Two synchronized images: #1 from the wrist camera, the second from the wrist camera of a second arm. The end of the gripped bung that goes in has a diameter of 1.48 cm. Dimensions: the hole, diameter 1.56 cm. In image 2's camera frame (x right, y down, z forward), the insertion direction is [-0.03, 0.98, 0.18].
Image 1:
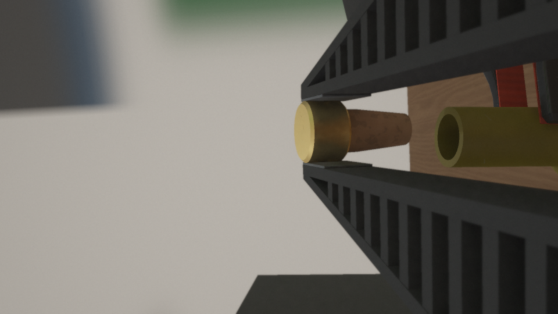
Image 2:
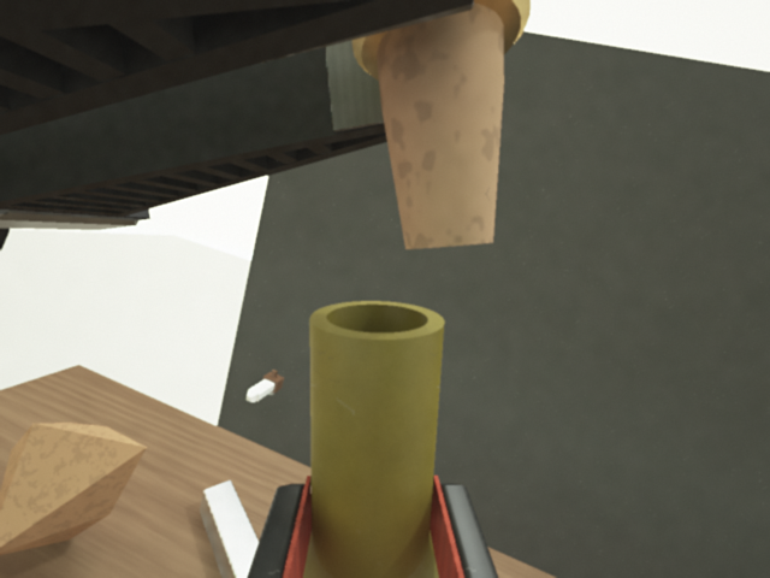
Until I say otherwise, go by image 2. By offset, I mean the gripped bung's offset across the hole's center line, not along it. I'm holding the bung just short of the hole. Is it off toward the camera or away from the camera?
It's off toward the camera.

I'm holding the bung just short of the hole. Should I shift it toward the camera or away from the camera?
I should shift it away from the camera.
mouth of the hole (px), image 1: (447, 137)
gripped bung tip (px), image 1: (403, 129)
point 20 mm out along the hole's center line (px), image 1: (390, 137)
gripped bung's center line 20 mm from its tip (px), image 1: (351, 130)
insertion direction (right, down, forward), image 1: [0.99, -0.01, 0.11]
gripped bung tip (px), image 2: (448, 245)
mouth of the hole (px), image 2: (377, 316)
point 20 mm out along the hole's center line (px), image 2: (381, 181)
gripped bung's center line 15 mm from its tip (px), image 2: (441, 126)
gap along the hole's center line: 0.011 m
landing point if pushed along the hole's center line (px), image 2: (442, 328)
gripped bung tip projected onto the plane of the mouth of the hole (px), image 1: (434, 129)

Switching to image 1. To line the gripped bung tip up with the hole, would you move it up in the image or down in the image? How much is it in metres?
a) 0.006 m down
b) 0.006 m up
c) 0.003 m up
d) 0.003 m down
d

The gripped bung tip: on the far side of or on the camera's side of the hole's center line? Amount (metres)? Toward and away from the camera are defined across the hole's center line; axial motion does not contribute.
0.010 m to the far side

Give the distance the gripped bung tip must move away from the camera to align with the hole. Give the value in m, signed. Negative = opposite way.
-0.010
